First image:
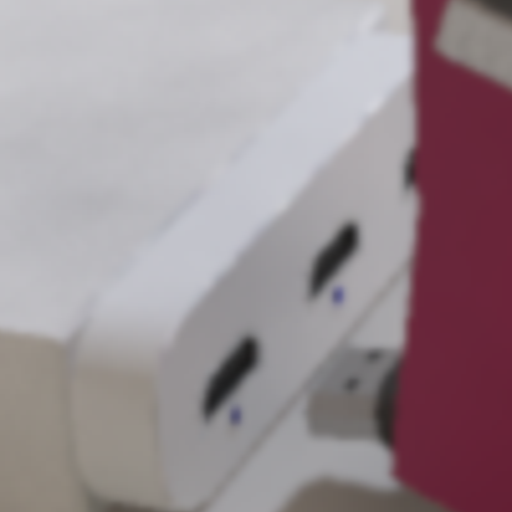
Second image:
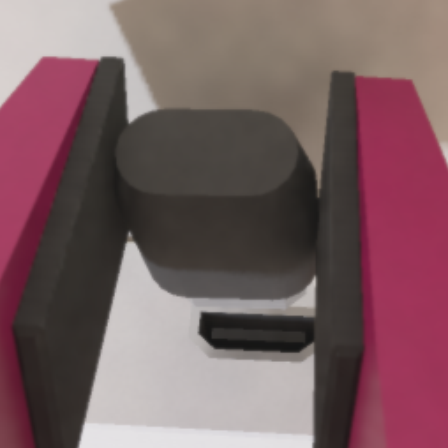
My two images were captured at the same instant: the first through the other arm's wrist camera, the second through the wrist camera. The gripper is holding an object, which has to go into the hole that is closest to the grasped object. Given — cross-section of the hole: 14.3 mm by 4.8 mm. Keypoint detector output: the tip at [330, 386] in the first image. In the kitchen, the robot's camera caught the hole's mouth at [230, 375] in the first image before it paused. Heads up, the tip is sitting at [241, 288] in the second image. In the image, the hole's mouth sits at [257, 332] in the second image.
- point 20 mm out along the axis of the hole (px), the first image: [396, 401]
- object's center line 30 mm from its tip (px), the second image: [208, 160]
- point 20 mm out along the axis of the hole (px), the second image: [243, 253]
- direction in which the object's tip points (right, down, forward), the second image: [0.06, 0.37, 0.93]
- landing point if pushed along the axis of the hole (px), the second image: [250, 332]
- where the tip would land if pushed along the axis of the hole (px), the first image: [233, 371]
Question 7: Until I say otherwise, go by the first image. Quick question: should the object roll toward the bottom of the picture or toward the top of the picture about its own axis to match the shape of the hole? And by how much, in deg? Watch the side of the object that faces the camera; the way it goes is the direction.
up, 1 degree
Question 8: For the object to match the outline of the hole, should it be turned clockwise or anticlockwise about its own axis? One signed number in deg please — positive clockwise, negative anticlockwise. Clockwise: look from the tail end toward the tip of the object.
1
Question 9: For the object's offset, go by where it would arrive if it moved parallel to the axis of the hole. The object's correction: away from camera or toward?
Toward the camera.
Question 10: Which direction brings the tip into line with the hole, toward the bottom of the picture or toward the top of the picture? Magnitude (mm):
0 mm
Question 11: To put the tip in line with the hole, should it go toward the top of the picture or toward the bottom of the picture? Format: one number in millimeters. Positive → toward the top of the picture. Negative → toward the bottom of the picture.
0
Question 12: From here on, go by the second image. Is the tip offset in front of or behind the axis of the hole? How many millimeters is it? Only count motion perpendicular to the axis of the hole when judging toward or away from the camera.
0 mm
